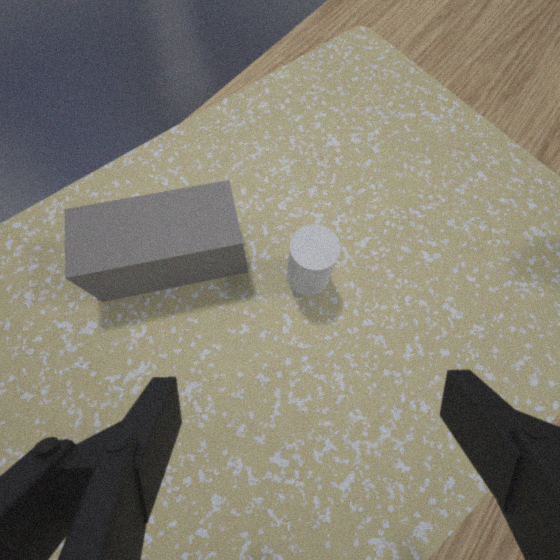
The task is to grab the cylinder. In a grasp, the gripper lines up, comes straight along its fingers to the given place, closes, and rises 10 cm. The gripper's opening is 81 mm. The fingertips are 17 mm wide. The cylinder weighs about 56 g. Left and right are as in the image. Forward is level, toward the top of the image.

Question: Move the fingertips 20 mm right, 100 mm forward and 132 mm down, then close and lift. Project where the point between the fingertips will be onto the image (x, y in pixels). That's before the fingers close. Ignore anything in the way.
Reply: [316, 266]

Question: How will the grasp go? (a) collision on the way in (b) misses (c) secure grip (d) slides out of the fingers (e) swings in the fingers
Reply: c

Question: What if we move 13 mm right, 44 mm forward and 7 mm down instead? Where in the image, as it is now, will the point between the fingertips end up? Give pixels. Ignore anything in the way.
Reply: [342, 272]

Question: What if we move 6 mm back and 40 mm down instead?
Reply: [301, 416]
